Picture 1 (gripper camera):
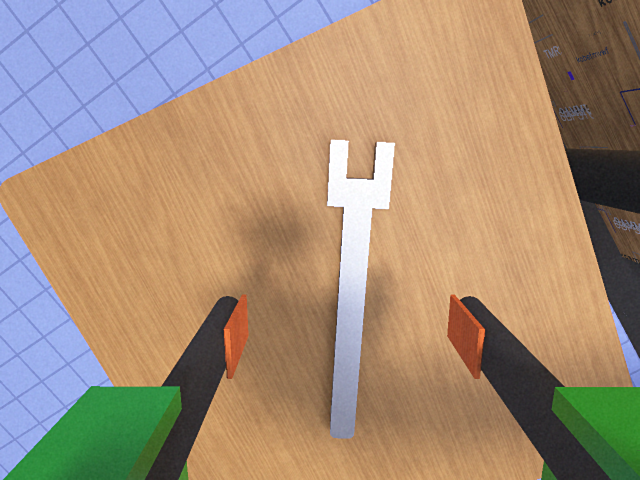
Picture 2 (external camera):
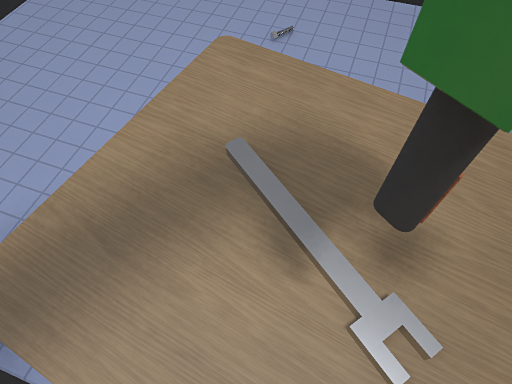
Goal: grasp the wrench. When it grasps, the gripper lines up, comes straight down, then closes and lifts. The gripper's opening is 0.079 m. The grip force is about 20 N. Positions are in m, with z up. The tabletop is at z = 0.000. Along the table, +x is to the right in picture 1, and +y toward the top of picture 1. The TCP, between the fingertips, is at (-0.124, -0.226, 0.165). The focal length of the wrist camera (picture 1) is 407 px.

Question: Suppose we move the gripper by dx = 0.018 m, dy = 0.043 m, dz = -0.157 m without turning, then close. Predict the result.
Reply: It swings in the fingers, since they grip too far from its center of mass.

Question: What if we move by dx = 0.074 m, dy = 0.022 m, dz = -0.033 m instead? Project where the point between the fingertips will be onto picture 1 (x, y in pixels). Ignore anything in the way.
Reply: (505, 242)

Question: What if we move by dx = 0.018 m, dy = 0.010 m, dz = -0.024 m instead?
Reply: (385, 271)

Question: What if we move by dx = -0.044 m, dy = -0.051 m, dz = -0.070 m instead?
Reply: (264, 346)

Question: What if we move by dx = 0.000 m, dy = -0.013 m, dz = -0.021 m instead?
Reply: (344, 323)

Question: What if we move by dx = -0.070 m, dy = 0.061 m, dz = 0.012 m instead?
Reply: (141, 160)

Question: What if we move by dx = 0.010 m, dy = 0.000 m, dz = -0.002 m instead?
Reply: (372, 313)

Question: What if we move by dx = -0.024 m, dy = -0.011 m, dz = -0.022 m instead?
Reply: (292, 317)
